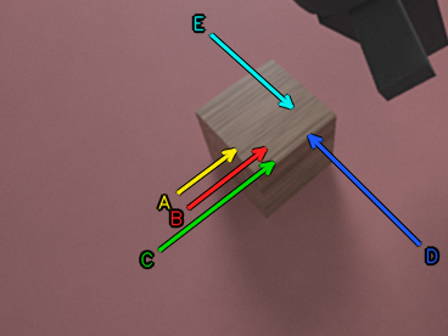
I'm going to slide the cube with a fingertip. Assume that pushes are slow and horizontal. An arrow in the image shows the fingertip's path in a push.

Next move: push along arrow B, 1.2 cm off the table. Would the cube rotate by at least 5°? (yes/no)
no
